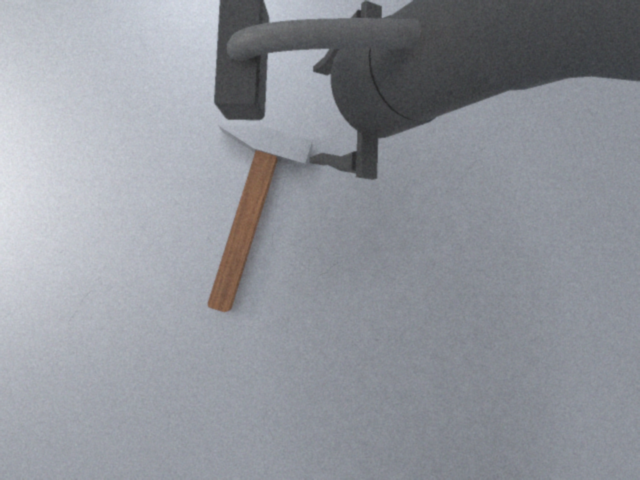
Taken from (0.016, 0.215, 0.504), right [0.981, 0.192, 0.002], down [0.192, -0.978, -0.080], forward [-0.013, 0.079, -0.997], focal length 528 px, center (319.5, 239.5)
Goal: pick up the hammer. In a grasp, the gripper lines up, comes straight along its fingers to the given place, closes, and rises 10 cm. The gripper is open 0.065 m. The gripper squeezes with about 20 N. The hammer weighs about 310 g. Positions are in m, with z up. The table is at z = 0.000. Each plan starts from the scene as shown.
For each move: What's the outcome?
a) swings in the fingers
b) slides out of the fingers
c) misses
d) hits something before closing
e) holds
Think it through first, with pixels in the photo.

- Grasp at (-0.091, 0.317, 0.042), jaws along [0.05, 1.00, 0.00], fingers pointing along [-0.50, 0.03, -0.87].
Open fingertips: (212, 181) and (231, 112)
Their height above the table: 0.042 m
Way in: clear.
Between the pads: nothing. They close 0.019 m short of it.
Answer: c

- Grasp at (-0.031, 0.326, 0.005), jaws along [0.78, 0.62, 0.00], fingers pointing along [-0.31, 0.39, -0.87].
Open fingertips: (262, 174) and (322, 144)
Their height above the table: 0.005 m
Way in: a finger hits the hammer at (264, 187).
Answer: d

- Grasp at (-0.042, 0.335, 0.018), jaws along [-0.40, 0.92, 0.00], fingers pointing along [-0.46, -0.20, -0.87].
Open fingertips: (275, 111) and (289, 178)
Their height above the table: 0.018 m
Way in: clear.
The fingers overlap it by 0.009 m from their tips.
Width at the pads: 0.033 m
Once gripped, the pads press on it head-on.
Weight: about 310 g
Center of mass: (270, 153)
The pads can hold that.
Answer: e
